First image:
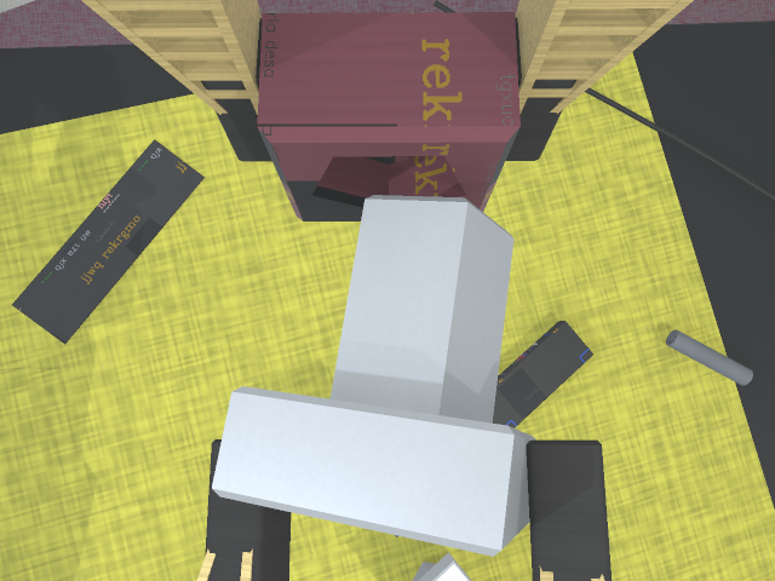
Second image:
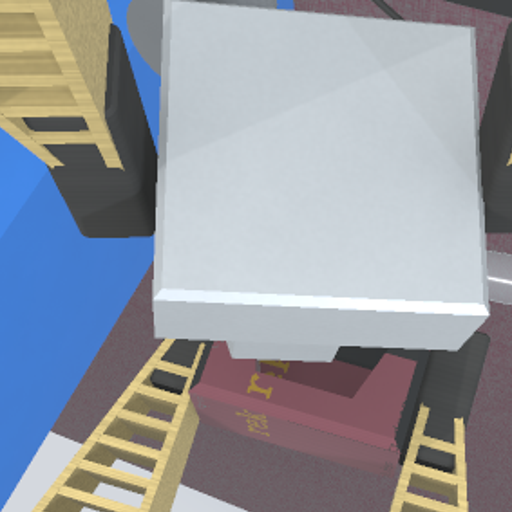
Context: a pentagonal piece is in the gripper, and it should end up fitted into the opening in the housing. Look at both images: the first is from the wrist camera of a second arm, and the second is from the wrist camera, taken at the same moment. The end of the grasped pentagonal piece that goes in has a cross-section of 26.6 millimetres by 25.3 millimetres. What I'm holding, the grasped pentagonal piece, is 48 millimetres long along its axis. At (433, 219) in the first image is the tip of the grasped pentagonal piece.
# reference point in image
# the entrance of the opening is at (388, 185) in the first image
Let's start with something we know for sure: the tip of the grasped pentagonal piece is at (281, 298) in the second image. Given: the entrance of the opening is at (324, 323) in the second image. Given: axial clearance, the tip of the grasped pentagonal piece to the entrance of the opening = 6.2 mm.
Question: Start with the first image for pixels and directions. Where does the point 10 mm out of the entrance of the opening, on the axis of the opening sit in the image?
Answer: (389, 241)
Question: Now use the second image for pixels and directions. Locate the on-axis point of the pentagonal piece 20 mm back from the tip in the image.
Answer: (296, 248)
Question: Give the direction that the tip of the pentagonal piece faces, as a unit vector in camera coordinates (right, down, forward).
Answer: [-0.14, 0.23, 0.96]
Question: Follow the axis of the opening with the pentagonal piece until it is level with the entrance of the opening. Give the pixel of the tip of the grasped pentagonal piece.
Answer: (282, 312)
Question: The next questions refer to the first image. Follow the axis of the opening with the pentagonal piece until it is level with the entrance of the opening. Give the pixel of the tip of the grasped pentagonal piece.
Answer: (432, 185)
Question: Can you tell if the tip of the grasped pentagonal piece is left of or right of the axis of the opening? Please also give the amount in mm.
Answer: 7 mm right
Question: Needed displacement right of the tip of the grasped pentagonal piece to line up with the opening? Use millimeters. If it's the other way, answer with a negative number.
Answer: -7
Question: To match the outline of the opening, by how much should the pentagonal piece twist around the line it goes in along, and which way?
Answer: Clockwise, 17°.
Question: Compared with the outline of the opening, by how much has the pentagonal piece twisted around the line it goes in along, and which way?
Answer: Anticlockwise, 17°.
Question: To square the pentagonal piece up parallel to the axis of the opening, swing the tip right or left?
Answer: Left
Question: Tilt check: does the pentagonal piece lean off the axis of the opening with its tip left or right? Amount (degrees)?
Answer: 9 degrees right
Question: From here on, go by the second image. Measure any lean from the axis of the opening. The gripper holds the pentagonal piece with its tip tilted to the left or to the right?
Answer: The tip is tilted to the left.
